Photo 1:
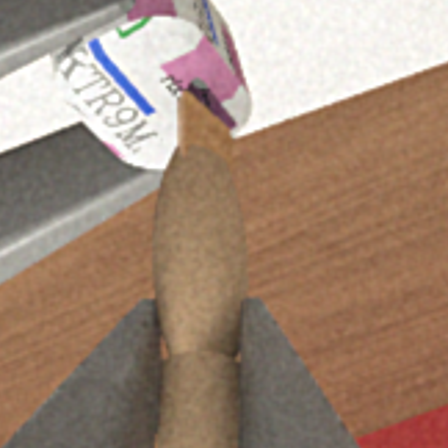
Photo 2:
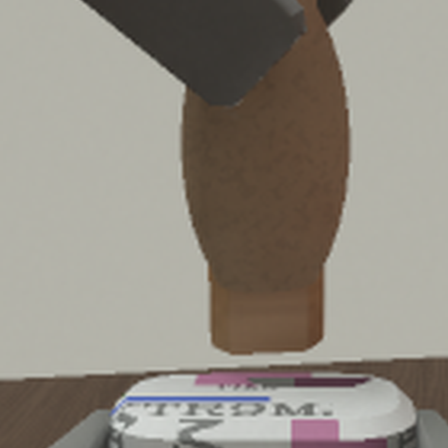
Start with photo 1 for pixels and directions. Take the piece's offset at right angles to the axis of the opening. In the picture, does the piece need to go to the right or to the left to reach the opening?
It needs to go to the right.
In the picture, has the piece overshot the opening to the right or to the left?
It has overshot to the left.
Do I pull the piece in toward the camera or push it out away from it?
Push it out away from the camera, 4.4 mm.
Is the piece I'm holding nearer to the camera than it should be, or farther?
It's nearer than it should be.
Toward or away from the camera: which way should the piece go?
Away from the camera
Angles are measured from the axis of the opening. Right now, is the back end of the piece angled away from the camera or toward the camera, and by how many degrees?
Away from the camera, 4.0 degrees
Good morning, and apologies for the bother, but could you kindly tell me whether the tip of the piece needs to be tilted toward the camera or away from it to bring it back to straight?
Away
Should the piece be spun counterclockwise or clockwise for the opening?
Clockwise
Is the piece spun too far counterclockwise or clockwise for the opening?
Counterclockwise
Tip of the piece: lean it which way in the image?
Left
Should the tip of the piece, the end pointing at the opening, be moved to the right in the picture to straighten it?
No
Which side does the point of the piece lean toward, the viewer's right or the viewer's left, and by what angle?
The viewer's right, 12.4°
